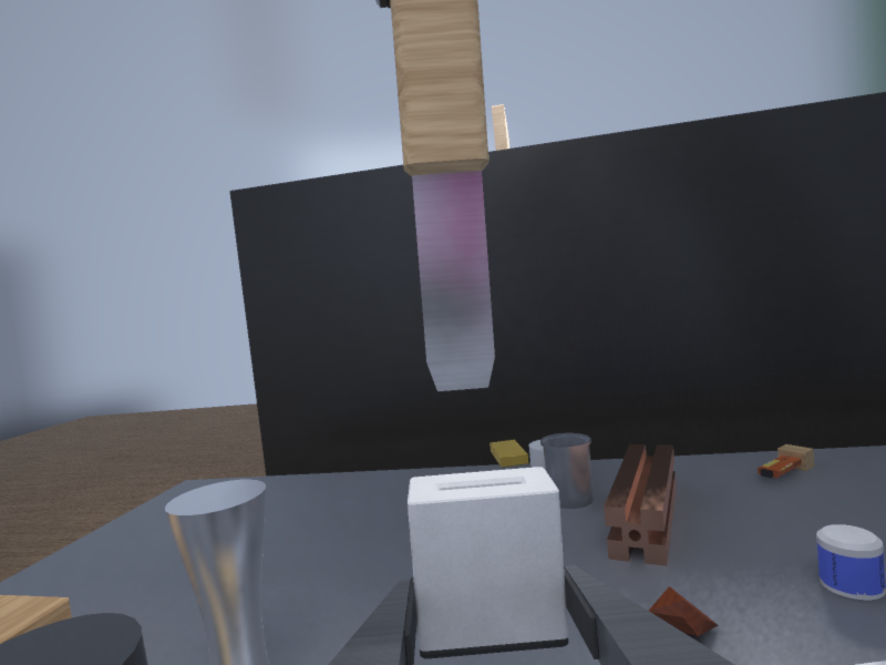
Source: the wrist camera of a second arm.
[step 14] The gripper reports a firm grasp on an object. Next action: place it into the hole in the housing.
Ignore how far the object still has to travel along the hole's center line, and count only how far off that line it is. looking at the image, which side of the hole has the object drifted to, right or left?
left
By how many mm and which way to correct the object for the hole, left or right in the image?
2.6 mm right
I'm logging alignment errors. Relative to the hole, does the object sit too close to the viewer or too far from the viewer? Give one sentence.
It sits too far from the viewer.
